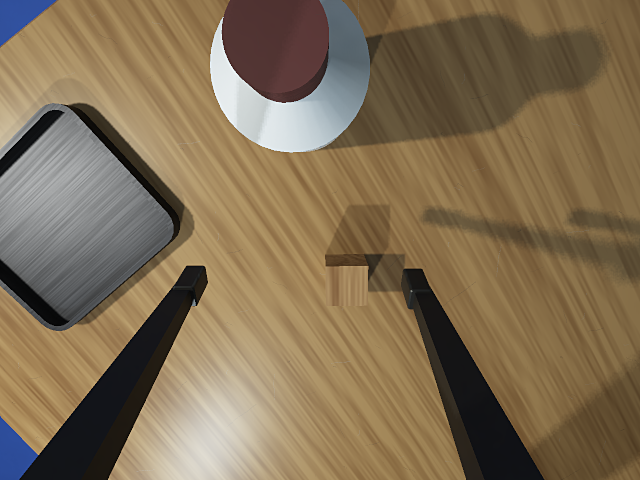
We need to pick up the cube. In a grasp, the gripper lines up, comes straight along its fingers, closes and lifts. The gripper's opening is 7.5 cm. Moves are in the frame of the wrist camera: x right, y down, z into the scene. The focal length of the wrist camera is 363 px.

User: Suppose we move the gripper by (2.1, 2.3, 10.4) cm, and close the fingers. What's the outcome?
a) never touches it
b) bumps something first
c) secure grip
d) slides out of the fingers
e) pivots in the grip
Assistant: c

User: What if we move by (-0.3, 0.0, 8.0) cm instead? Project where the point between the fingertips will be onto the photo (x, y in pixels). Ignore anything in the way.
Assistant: (305, 263)

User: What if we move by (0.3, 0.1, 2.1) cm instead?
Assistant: (312, 272)

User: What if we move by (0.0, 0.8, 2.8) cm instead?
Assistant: (306, 286)

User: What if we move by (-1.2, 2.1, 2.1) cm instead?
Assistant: (278, 319)

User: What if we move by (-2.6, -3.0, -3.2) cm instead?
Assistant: (212, 184)

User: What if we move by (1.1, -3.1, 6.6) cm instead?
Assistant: (328, 209)

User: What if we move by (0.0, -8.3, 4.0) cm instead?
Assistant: (307, 100)

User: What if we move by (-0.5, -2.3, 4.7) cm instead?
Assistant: (299, 222)
